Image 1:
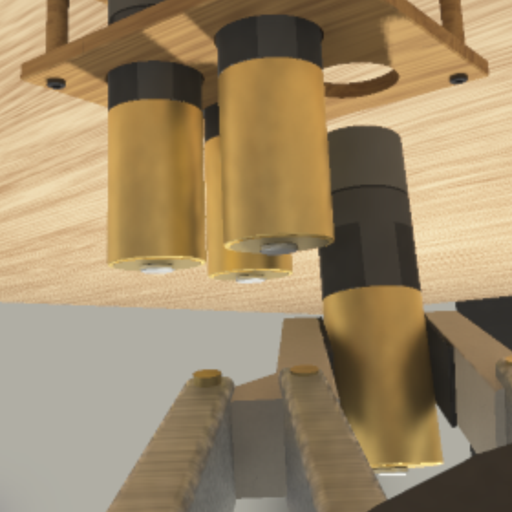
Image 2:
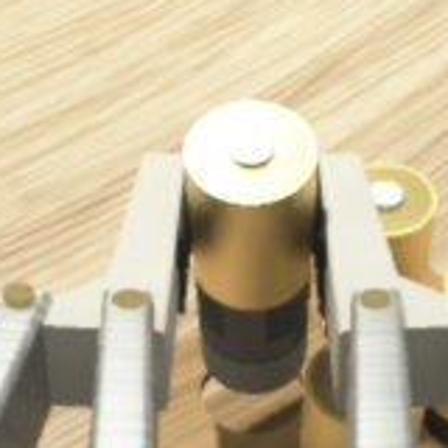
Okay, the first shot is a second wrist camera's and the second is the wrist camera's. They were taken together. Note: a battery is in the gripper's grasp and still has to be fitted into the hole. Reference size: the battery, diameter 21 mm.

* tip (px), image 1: [355, 144]
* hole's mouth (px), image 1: [351, 81]
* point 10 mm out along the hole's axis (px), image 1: [354, 122]
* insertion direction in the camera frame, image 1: [-0.04, -0.97, 0.24]
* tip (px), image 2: [254, 351]
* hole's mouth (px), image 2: [253, 391]
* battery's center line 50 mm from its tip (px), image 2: [251, 219]
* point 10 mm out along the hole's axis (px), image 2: [253, 365]
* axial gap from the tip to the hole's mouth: 15.3 mm
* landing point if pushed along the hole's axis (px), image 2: [254, 391]
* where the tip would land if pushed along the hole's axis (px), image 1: [350, 81]
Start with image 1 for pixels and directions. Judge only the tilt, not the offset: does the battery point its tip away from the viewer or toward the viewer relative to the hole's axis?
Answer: away
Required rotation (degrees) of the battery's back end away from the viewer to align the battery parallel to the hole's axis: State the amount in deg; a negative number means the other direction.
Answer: 8
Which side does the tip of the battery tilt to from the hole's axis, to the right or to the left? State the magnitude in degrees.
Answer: left, 2°
